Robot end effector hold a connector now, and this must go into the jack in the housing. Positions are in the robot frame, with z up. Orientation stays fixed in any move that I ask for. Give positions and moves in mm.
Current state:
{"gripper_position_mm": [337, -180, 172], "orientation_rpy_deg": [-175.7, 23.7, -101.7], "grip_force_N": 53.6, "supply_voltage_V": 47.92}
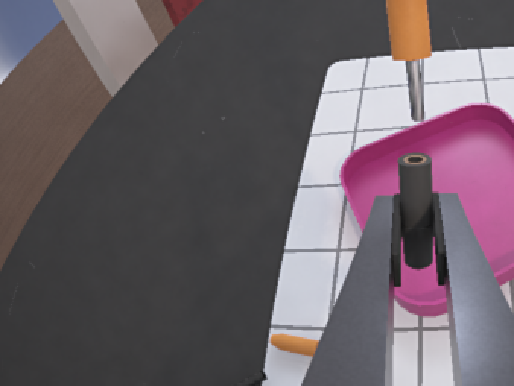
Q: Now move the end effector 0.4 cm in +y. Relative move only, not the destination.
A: [0, 4, 0]
